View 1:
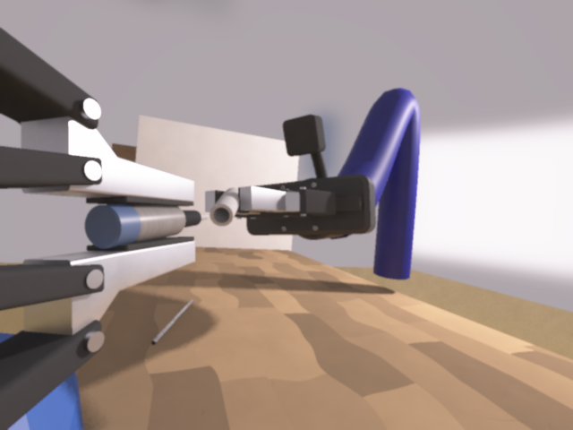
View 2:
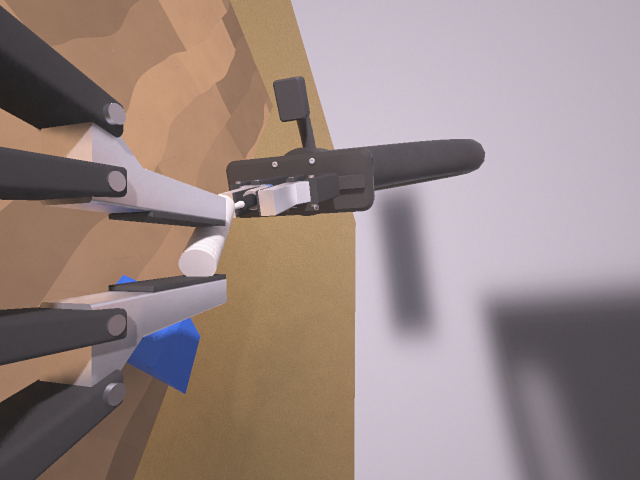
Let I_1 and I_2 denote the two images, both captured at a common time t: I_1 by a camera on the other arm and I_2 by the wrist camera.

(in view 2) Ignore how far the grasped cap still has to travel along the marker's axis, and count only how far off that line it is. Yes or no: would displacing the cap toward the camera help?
No
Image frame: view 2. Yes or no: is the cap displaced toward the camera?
Yes
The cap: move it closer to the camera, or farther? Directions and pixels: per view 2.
Farther
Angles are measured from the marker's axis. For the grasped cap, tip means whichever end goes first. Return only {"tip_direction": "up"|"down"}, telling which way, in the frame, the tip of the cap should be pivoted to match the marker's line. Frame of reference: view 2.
{"tip_direction": "down"}
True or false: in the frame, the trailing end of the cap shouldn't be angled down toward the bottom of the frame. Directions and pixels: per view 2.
True
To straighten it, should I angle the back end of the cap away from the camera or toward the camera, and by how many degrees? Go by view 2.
Away from the camera, 9 degrees
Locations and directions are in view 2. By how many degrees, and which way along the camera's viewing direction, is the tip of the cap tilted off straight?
9° away from the camera
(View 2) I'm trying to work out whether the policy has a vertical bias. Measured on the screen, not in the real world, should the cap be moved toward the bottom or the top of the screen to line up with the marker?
Bottom
